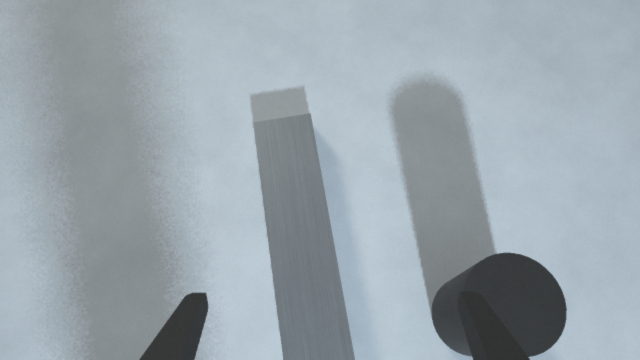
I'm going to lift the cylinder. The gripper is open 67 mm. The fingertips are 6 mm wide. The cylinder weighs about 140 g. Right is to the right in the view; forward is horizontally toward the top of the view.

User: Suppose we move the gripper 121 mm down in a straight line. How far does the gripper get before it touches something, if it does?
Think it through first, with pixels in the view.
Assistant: Path of the gripper's tip: (332, 299) to (332, 325)
Height above the table: 185 mm to 63 mm
Nothing is in the way.
Answer: All the way
